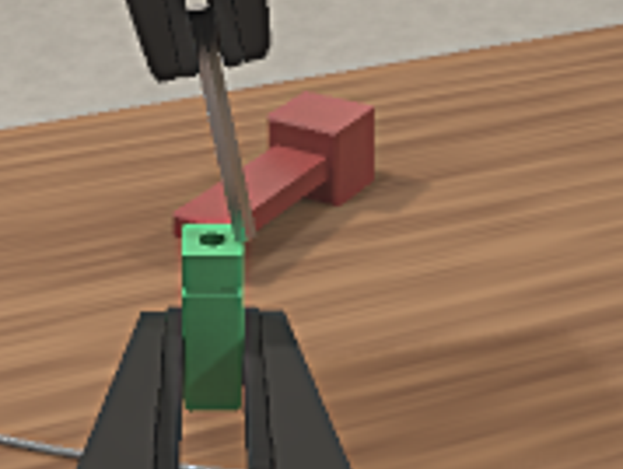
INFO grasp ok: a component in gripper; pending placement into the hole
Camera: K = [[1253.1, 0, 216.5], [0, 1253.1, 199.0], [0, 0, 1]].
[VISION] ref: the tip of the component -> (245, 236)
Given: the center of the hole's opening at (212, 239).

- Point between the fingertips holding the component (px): (209, 62)
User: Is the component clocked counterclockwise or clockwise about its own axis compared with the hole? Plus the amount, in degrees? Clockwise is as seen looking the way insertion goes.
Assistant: Unclear from this view: somewhere between 30 deg clockwise and 34 deg counterclockwise. I'd look again from closer, or from another side.
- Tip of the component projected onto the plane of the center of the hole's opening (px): (245, 239)
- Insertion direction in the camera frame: [0.00, 0.89, 0.45]
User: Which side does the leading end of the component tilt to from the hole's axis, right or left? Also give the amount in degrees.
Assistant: Right, 11 deg
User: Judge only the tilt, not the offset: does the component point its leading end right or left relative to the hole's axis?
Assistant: Right
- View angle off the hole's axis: 61 deg
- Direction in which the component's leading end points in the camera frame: [0.19, 0.88, 0.43]
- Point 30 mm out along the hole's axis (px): (211, 8)
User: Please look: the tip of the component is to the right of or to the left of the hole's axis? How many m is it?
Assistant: Right, 0.0041 m
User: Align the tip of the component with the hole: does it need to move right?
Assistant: No
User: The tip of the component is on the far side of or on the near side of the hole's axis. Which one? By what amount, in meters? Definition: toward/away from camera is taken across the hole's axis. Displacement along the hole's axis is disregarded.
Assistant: Far side, 0.0001 m
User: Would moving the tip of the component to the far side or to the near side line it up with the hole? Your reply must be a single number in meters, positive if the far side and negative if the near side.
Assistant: -0.0001
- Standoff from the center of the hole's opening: 0.0004 m
